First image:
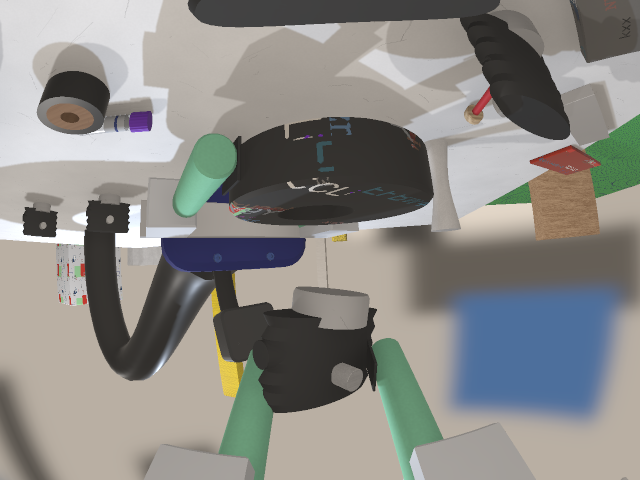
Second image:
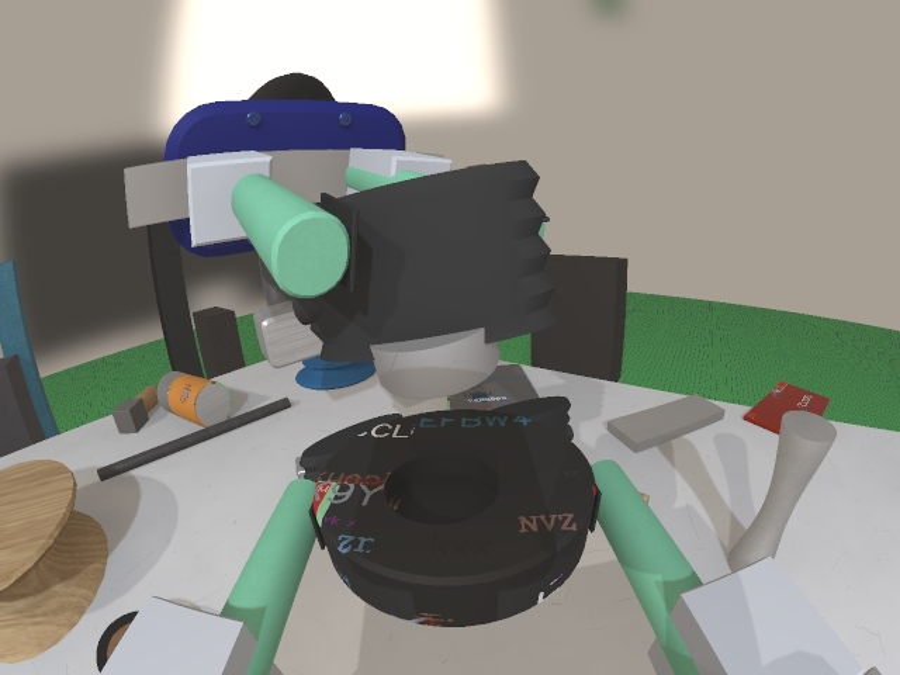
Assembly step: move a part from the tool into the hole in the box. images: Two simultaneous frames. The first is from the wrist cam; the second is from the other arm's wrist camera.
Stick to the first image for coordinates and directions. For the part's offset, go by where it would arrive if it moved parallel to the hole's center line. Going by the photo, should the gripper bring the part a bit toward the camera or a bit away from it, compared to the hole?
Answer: A bit away from the camera, 2.5 mm.
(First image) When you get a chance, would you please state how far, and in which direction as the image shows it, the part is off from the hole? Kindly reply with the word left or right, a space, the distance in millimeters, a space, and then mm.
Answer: right 3.8 mm
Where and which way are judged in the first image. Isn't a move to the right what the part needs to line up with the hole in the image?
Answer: No
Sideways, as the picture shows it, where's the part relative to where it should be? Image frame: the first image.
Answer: Too far right
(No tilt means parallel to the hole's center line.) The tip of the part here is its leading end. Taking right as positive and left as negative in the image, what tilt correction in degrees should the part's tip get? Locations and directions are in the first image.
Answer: -10°
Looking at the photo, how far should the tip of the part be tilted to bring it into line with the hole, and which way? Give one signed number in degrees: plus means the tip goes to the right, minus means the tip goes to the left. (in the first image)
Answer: -10°
